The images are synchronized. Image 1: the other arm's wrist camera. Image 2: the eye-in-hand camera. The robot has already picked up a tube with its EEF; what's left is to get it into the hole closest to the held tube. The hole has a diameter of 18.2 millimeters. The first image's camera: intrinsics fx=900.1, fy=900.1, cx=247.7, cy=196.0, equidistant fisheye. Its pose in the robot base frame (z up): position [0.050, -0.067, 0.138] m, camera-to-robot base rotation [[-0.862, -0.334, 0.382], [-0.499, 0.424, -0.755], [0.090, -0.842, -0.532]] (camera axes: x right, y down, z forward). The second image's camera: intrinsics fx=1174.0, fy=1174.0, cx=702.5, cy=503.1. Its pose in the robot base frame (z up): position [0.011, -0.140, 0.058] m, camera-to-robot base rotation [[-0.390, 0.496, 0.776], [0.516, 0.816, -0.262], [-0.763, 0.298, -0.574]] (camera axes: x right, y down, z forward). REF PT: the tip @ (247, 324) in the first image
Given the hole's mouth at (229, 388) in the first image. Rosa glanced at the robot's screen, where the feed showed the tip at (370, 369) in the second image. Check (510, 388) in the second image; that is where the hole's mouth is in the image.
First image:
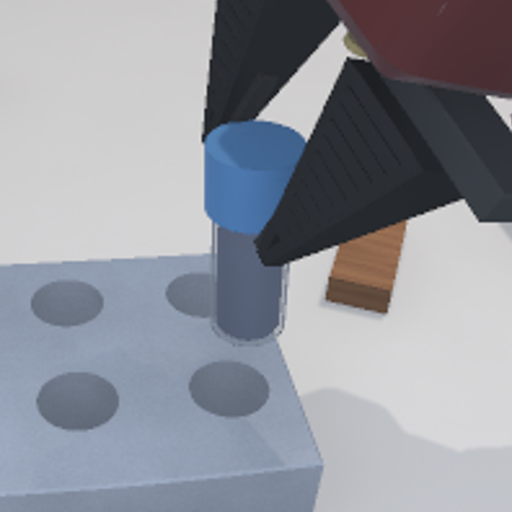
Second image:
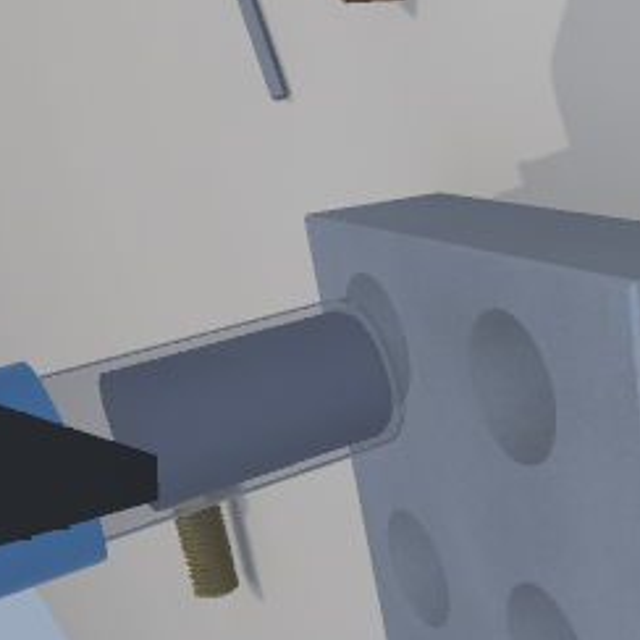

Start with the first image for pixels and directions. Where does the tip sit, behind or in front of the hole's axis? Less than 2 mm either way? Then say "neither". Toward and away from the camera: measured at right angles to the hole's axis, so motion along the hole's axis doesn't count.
behind
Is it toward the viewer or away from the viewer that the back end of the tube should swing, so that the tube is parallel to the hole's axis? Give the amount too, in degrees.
0°
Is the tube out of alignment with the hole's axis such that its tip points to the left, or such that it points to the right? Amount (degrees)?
3° right
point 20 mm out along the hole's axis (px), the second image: (343, 435)
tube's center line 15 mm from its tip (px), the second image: (234, 410)
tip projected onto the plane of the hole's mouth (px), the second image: (477, 342)
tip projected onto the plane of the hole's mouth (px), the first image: (242, 367)
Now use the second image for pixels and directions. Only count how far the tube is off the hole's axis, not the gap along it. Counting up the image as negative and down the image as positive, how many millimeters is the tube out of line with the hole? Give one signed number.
-5.9 mm
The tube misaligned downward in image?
No
